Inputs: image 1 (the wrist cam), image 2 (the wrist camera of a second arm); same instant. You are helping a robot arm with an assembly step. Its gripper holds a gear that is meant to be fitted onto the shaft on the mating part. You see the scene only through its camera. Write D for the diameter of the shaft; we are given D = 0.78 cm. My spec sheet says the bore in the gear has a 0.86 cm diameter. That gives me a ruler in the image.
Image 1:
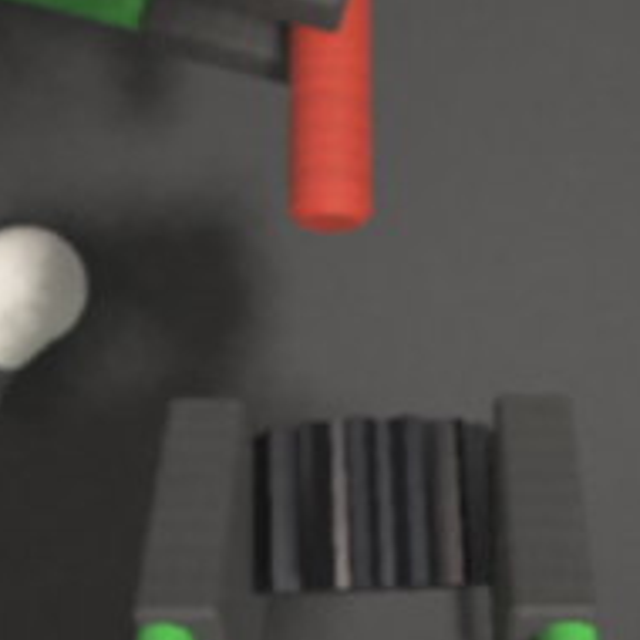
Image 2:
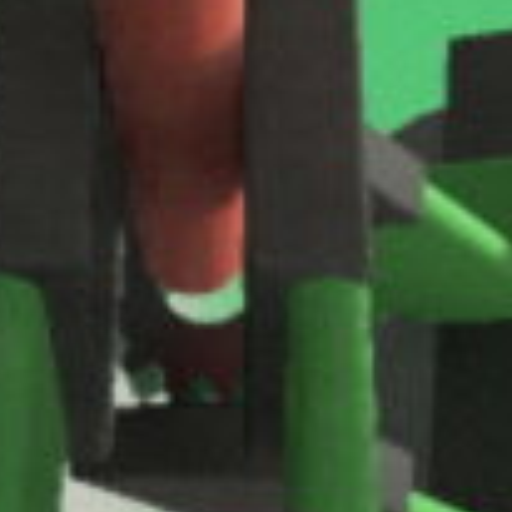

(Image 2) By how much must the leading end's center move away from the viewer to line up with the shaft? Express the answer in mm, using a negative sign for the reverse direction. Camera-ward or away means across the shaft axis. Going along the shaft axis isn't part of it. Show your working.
Image 2: leading end at x=207, y=271, shaft at x=194, y=248
Image 1: leading end at x=371, y=435, shaft at x=328, y=223
Let g be the gap along the axis, d the offset away from image 2's camera, and s the offset to the right in image 2
s ≈ 0.9 mm
In image 2 it looks 2.0 mm out along the axis: 0.28 g - 0.96 d + 0.01 s = 2.0
In image 1 it looks 19.1 mm out along the axis: 0.95 g + 0.03 d - 0.31 s = 19.1
Solving: g = 20.3 mm, d = 3.8 mm
Answer: -3.8
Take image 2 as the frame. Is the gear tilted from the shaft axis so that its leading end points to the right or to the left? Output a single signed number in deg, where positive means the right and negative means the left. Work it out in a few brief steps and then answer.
Leading end at x=207, y=271
10 mm back along its center line: x=212, y=297
If it were straight, that would be at x=210, y=301
The difference has a component of 2.5 px to the right
At about 11.0 px/mm, that's 2.5 / 11.0 = 0.2 mm
Its back end leans asin(0.2 / 10) = 1° that way, so its leading end points to the left
Answer: -1
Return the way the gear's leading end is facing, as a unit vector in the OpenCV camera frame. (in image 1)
[-0.04, -0.97, 0.23]
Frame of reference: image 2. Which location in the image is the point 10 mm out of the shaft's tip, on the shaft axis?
x=198, y=284
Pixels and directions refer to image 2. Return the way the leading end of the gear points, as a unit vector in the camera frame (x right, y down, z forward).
[-0.04, -0.44, -0.90]
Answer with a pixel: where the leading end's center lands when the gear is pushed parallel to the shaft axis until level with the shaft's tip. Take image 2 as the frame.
x=201, y=198
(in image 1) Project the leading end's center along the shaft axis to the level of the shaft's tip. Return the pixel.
x=370, y=221
